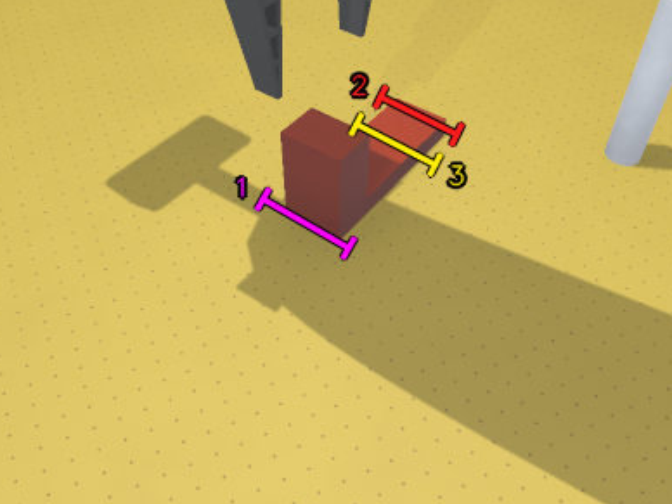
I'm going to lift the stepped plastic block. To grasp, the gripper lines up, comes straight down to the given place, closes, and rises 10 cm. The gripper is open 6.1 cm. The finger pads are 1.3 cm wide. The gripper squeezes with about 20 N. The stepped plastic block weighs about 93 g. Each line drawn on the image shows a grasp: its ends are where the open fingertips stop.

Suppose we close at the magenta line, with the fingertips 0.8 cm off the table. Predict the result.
It's held firmly, and lifts cleanly.
